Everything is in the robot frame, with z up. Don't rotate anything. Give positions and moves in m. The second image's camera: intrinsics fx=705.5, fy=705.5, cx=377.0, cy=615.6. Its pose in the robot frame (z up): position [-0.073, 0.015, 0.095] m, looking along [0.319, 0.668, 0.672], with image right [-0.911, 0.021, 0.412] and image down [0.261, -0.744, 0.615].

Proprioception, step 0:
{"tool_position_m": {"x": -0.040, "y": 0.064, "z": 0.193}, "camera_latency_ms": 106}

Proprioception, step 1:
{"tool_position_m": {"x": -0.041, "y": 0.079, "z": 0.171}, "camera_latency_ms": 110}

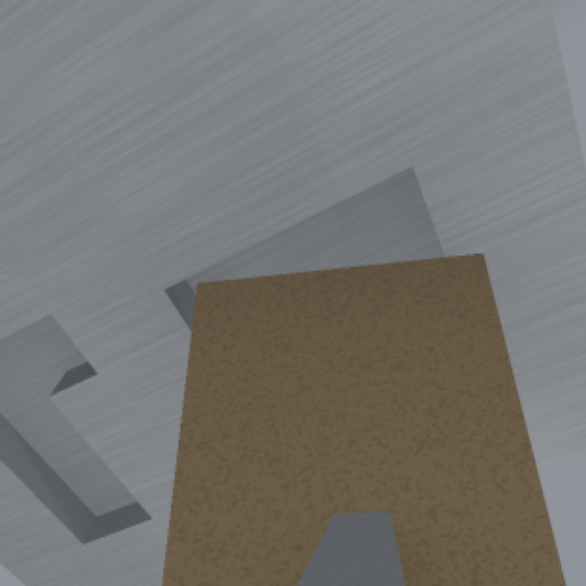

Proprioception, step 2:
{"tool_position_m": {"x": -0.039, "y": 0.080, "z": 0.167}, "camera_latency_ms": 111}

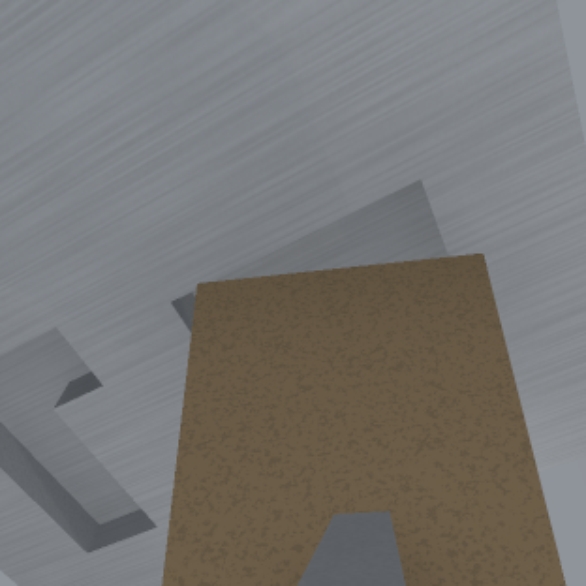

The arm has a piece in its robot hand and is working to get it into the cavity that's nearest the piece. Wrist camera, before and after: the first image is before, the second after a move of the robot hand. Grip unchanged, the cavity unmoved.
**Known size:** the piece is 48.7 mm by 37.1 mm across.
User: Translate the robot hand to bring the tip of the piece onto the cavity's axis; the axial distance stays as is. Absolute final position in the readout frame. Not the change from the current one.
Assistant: {"x": -0.035, "y": 0.080, "z": 0.167}
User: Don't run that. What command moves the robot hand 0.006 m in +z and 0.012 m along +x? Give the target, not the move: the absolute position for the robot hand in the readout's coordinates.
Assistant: {"x": -0.027, "y": 0.080, "z": 0.173}
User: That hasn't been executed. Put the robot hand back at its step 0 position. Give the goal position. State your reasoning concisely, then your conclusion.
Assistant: Now at {"x": -0.039, "y": 0.080, "z": 0.167}
Move by {"x": -0.001, "y": -0.016, "z": 0.026}
x: -0.039 - 0.001 = -0.040
y: 0.080 - 0.016 = 0.064
z: 0.167 + 0.026 = 0.193
Answer: {"x": -0.040, "y": 0.064, "z": 0.193}
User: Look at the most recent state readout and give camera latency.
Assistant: 111 ms
